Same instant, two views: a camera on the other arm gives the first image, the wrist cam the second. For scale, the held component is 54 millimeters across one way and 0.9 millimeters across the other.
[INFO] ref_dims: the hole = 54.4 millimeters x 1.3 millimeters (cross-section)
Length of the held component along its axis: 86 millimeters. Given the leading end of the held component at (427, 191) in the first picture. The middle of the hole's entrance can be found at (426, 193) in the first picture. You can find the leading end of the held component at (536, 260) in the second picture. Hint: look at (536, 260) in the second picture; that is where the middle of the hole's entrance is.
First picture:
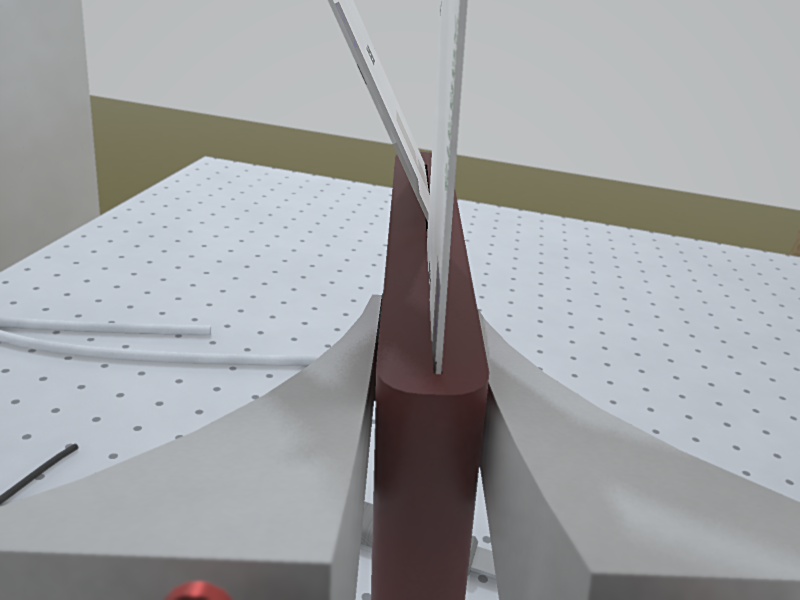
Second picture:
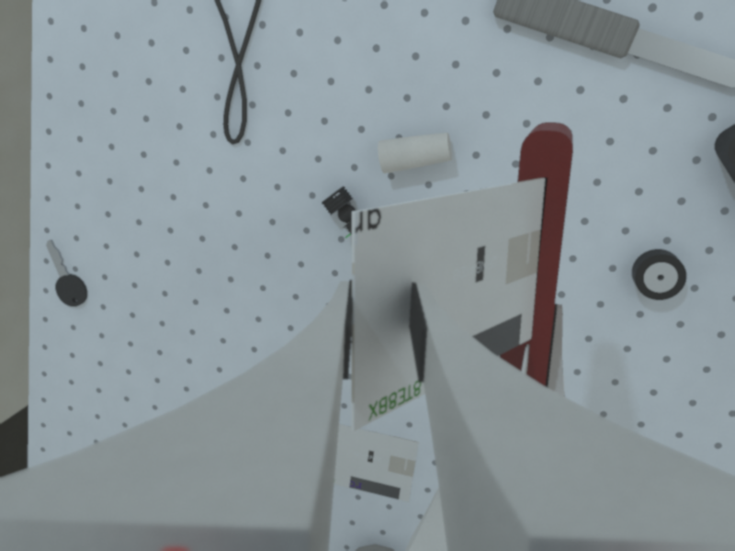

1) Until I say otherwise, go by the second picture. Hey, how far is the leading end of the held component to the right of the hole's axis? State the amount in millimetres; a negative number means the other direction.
0.0
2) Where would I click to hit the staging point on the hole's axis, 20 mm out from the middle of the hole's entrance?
(533, 277)
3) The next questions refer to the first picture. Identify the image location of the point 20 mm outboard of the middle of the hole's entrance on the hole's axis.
(431, 111)
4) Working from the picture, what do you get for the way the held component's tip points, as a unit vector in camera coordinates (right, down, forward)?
[0.41, 0.83, 0.39]
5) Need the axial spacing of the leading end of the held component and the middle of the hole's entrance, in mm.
0.6 mm
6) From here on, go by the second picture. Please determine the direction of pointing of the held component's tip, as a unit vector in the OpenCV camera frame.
[0.68, -0.19, 0.71]
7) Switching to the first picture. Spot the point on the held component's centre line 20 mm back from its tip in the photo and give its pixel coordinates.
(393, 115)
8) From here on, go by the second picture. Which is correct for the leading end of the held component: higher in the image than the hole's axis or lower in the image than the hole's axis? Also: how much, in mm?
0.0 mm
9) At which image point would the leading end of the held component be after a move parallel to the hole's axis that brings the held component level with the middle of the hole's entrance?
(536, 260)
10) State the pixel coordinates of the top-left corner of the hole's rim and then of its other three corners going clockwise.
(543, 180), (547, 180), (530, 334), (526, 334)
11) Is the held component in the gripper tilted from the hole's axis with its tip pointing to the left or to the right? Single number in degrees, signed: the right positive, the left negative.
+26
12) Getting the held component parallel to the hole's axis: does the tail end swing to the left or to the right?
Right
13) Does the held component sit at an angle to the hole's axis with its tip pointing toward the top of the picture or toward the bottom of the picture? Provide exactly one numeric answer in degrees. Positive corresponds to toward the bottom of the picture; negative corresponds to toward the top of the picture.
+1
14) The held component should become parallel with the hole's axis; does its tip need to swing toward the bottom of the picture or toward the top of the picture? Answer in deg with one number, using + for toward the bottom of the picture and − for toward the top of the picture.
-1
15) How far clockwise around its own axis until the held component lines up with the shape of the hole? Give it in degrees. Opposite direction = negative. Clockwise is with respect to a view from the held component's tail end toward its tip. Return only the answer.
+1
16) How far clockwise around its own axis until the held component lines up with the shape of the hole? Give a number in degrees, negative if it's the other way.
+1
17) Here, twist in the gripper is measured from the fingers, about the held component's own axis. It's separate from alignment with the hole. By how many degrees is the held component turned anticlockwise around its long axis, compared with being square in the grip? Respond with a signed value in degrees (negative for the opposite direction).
+2
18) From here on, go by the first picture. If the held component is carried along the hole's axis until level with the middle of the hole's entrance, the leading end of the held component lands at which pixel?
(426, 193)
